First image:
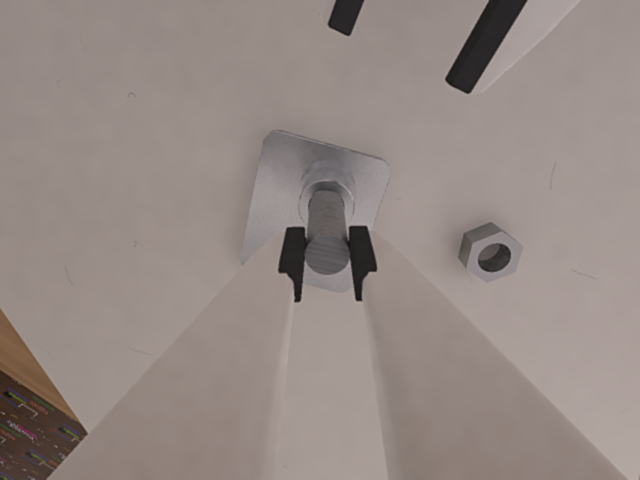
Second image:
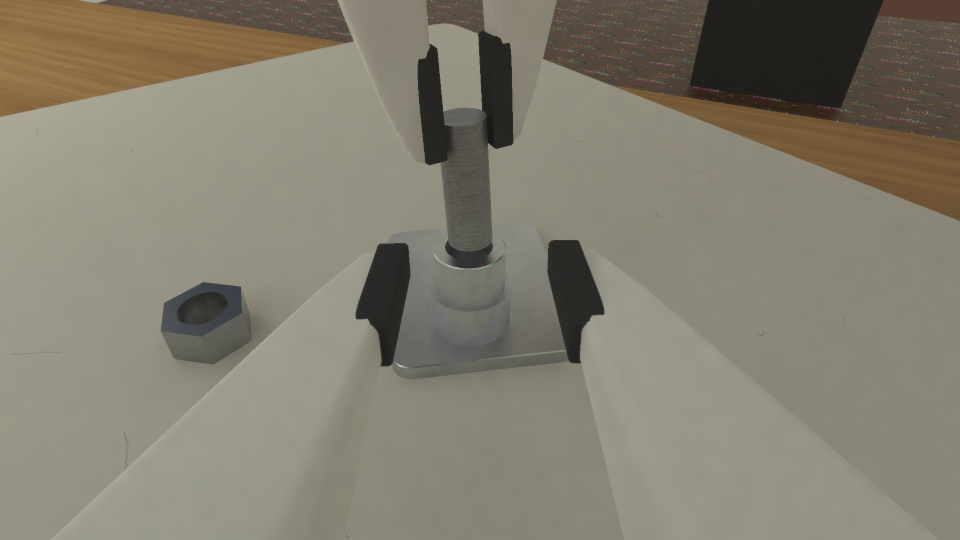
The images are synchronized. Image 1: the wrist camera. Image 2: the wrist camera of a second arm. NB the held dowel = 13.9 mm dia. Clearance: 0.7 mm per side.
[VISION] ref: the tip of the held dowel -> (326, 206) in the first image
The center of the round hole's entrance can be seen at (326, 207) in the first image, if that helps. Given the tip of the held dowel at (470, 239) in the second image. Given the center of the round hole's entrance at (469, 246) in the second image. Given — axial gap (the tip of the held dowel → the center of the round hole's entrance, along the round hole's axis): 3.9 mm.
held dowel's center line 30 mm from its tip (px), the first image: (327, 241)
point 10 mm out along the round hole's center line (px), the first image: (325, 215)
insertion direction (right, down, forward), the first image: [0.03, -0.40, 0.92]
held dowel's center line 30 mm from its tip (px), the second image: (463, 149)
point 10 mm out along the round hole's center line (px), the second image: (468, 220)
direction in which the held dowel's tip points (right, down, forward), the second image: [0.06, 0.82, 0.57]
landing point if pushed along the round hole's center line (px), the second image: (470, 249)
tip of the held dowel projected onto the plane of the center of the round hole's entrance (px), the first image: (326, 203)
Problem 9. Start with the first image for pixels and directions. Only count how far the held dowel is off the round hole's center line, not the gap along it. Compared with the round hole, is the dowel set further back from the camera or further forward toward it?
Further forward
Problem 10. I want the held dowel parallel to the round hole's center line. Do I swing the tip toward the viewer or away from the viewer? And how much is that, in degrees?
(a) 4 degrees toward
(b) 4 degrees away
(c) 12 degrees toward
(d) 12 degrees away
b
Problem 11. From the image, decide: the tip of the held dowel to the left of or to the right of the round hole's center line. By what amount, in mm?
right, 0.1 mm
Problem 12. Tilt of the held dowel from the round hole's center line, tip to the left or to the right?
left
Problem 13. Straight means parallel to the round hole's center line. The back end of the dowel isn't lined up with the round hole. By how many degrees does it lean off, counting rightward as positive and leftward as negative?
+2°
